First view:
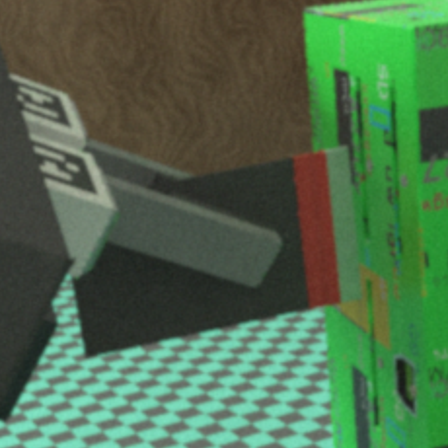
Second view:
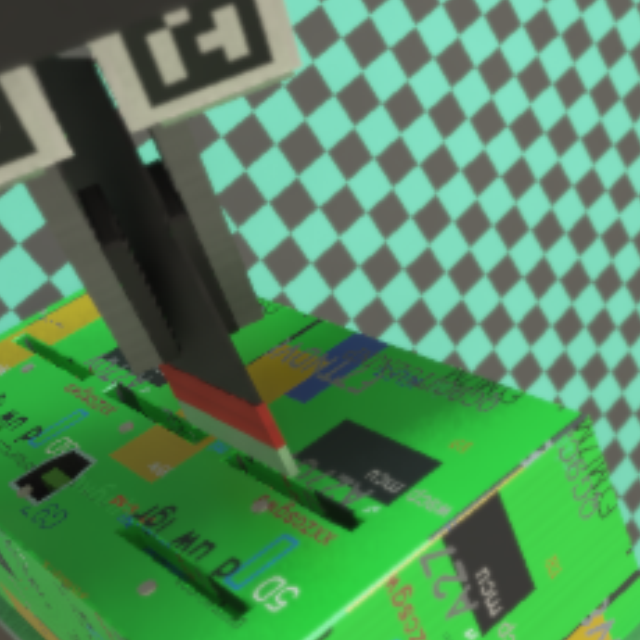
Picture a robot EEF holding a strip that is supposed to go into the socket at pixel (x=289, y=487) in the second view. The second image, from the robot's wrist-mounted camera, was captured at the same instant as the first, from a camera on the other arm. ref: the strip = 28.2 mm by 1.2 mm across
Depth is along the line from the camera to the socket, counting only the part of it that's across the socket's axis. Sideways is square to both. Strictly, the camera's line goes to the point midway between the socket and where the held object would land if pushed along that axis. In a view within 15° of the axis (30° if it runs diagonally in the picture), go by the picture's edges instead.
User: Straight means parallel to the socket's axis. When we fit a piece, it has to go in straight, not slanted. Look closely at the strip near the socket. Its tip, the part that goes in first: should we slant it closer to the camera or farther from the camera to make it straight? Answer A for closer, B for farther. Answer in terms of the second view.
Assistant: B
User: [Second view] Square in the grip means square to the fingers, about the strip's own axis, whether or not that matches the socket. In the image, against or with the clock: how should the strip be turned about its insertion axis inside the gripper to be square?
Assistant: with the clock
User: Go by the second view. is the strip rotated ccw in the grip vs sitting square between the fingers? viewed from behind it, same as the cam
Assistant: yes
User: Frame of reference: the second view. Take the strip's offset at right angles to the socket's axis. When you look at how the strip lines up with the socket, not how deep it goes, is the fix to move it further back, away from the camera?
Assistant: No
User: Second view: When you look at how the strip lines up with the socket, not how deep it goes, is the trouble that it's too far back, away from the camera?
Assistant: Yes
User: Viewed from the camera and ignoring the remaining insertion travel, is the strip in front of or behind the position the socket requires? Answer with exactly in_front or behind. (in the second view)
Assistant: behind
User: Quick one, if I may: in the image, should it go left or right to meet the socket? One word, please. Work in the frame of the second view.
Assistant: right
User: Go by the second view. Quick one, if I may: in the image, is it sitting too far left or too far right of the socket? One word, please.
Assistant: left
